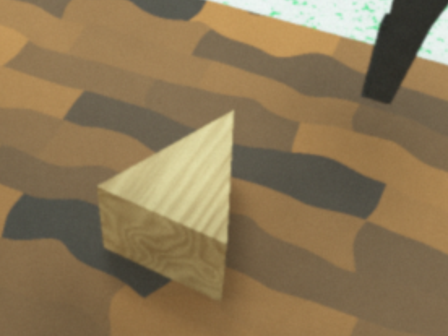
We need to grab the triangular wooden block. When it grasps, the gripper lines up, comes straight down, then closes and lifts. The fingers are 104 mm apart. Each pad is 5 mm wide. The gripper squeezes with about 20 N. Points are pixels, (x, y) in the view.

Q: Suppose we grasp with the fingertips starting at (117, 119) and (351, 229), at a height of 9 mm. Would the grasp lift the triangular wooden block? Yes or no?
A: Yes
